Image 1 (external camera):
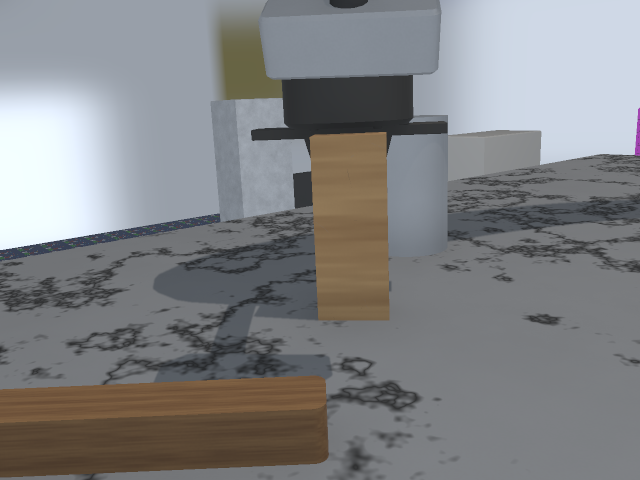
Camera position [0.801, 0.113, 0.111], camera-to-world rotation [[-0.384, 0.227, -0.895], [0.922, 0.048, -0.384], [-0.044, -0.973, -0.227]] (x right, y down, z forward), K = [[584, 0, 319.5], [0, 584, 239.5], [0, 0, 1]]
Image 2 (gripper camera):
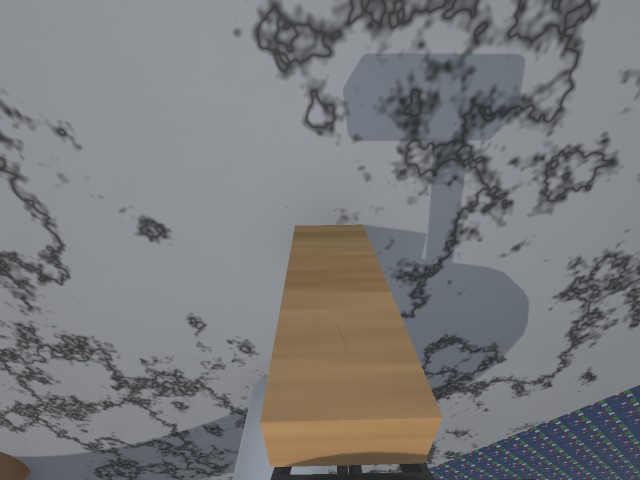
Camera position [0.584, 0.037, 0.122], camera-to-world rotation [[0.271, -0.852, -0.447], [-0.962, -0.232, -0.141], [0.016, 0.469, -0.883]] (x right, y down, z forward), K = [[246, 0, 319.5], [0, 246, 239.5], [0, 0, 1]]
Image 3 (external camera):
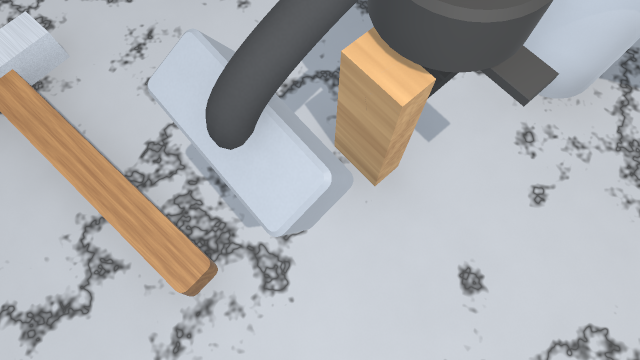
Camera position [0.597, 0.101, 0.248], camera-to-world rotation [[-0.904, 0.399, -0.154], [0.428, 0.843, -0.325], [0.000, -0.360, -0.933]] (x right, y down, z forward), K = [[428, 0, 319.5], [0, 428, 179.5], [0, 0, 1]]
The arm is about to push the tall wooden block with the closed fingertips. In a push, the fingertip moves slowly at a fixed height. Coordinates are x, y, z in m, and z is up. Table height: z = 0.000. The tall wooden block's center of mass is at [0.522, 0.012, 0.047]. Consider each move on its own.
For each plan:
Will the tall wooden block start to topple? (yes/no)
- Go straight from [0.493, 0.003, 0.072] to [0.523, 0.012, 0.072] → yes
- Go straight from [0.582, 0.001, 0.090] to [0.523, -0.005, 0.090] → yes
